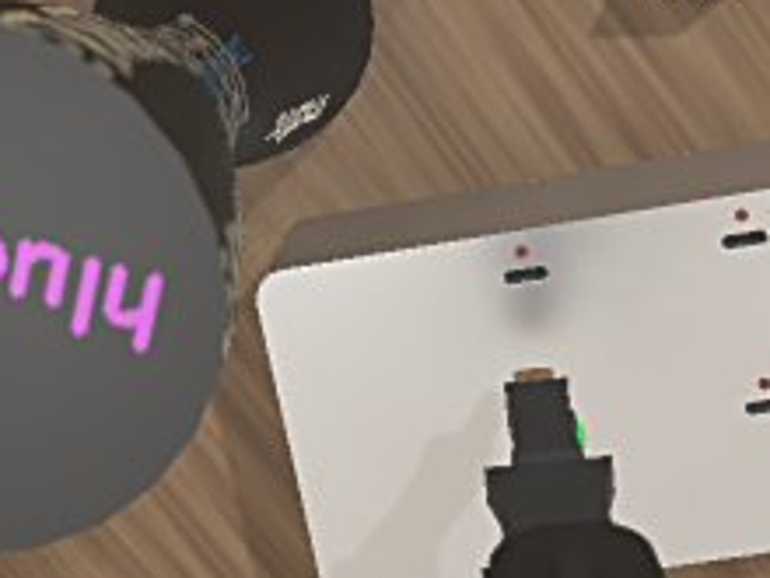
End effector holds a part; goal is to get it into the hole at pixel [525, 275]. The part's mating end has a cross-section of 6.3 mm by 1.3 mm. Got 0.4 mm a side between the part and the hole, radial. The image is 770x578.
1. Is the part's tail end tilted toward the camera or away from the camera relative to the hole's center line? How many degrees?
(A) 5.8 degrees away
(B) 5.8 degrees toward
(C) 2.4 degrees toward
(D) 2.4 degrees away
C
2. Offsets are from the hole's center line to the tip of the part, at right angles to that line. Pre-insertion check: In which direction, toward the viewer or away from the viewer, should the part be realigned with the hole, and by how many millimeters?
Toward the viewer, 12.6 mm
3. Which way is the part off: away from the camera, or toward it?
away
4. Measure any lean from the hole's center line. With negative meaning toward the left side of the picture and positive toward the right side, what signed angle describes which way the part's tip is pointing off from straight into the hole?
-1.8°
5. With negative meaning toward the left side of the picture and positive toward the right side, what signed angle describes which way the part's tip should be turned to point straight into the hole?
+1.8°
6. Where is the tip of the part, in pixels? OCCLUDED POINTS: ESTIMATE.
(533, 372)
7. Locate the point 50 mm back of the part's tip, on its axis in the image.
(554, 512)
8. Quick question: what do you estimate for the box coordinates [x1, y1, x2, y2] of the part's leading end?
[515, 366, 551, 377]
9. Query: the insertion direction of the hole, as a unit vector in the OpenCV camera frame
[0.03, -0.27, 0.96]
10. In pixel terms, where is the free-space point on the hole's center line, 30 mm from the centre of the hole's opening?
(529, 345)
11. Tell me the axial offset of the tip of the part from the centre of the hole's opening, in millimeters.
9.1 mm
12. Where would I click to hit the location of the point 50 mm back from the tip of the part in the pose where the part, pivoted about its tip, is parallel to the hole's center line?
(542, 529)
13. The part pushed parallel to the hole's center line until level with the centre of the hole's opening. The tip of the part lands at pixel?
(531, 350)
